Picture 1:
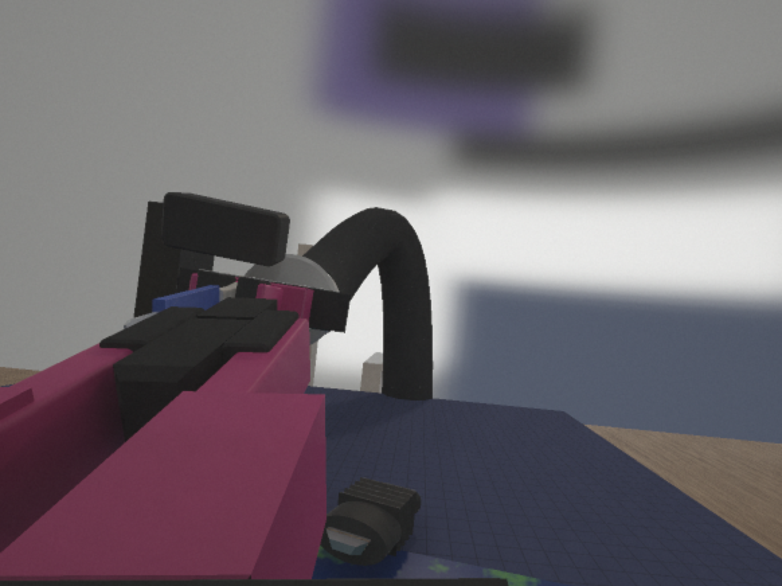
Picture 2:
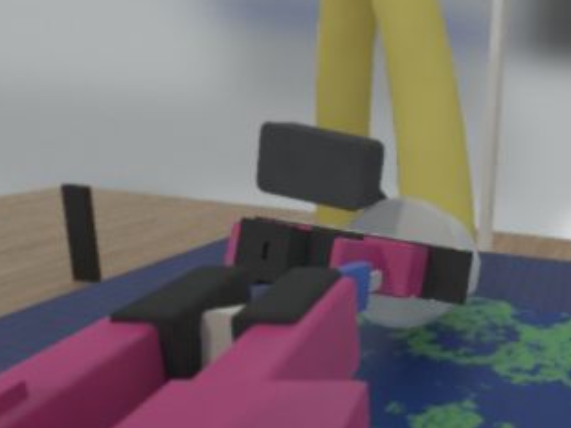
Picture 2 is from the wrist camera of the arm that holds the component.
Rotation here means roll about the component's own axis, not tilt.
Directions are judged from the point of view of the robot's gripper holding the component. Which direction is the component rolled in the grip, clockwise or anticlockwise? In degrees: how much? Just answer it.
Clockwise, 6°
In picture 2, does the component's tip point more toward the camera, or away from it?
Away
